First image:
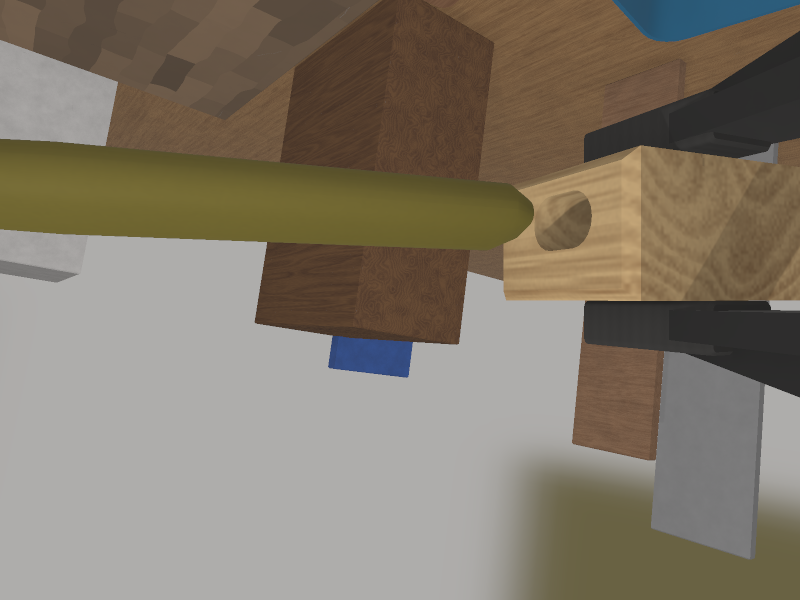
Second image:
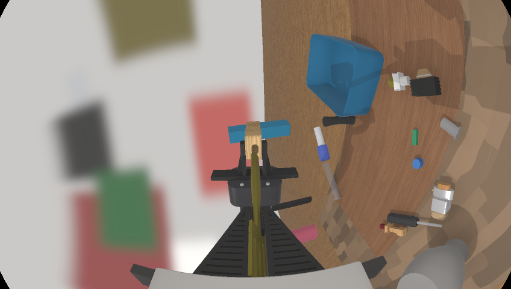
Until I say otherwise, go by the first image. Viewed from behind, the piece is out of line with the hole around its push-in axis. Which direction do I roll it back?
Clockwise
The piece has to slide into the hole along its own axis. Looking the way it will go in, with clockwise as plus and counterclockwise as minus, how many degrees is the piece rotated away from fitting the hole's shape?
-25°
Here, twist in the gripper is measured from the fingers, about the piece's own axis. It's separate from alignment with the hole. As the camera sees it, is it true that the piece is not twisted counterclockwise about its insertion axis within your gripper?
No
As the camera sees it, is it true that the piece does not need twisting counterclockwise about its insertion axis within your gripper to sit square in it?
Yes
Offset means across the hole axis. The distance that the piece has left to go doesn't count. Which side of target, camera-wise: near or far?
Near.
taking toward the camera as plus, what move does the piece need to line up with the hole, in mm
-2.7 mm
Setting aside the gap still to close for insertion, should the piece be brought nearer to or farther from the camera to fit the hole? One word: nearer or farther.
farther
